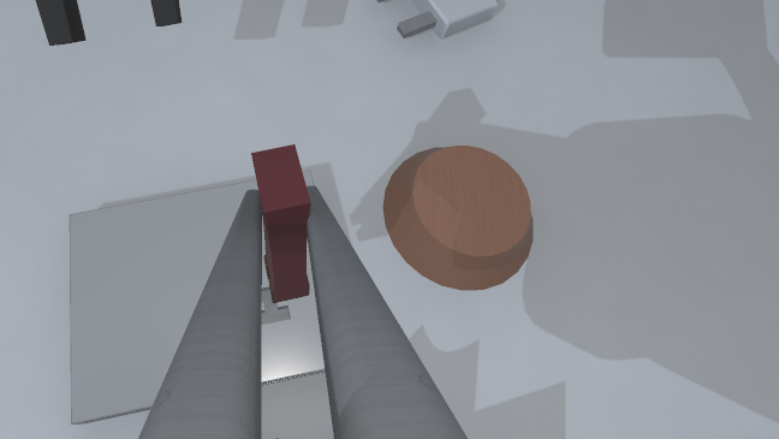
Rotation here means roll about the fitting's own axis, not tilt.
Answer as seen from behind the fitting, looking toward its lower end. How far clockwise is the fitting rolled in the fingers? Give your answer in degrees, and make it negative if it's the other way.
-9
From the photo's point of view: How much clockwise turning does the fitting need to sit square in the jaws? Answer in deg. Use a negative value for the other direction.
9
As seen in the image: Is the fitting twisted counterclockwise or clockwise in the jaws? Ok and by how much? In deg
9° counterclockwise
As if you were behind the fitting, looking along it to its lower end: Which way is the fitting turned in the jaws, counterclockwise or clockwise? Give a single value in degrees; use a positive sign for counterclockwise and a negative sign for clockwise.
9
